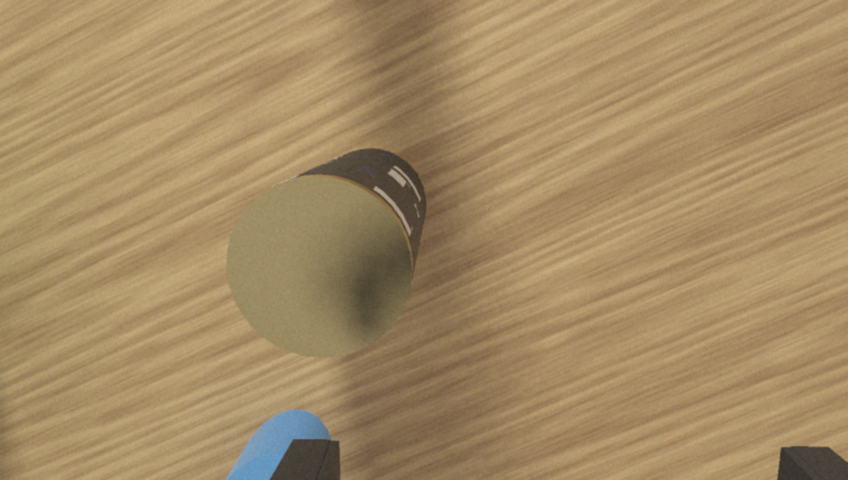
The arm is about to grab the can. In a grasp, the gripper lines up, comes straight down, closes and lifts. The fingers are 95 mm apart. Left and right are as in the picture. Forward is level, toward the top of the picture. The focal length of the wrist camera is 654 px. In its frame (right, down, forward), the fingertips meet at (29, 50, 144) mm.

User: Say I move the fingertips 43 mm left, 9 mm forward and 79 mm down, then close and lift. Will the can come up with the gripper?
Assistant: No.

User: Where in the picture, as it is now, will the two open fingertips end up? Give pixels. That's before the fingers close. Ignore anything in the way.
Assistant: (251, 314) and (533, 316)

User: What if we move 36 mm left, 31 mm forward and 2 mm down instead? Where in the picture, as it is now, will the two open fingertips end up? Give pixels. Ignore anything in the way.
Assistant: (174, 325) and (615, 329)

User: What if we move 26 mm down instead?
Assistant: (356, 413) and (727, 418)

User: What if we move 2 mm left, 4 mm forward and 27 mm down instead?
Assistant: (348, 396) and (719, 401)

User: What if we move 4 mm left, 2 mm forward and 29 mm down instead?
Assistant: (342, 399) and (705, 404)

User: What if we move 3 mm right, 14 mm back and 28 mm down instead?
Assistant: (371, 457) and (730, 462)

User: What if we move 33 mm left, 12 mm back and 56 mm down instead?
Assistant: (263, 402) and (571, 405)
